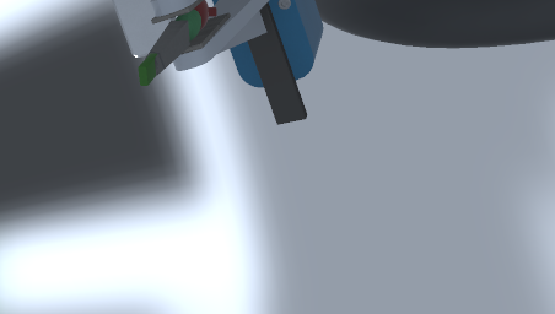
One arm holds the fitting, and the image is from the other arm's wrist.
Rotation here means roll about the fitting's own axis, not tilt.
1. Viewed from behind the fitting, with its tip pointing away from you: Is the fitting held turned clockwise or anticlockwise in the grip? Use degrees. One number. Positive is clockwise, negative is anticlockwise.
-17

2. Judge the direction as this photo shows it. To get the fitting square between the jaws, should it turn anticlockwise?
Yes

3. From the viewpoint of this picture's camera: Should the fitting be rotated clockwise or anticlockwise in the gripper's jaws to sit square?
Anticlockwise
